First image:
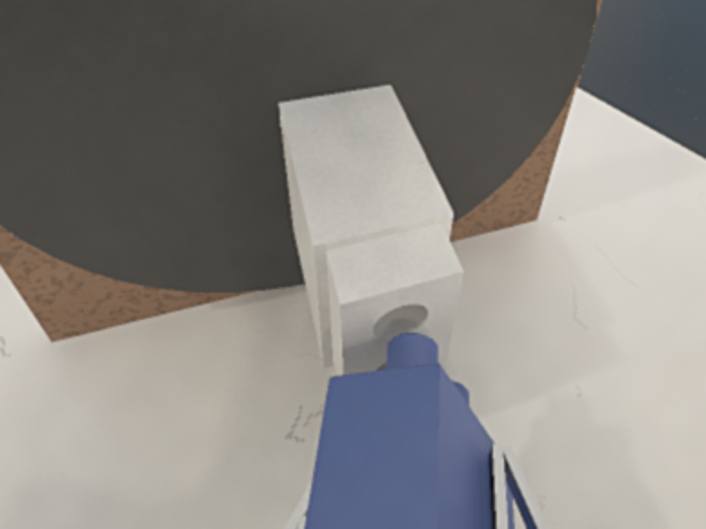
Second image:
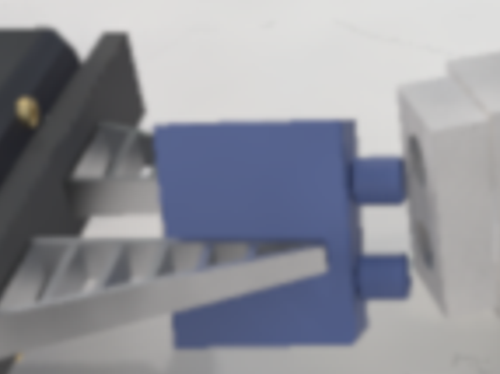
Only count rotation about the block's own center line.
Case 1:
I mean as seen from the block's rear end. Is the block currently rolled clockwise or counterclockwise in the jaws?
Counterclockwise
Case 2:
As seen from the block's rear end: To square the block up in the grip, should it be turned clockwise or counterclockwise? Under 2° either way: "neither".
Clockwise
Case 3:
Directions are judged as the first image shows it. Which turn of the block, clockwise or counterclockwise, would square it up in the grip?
Clockwise
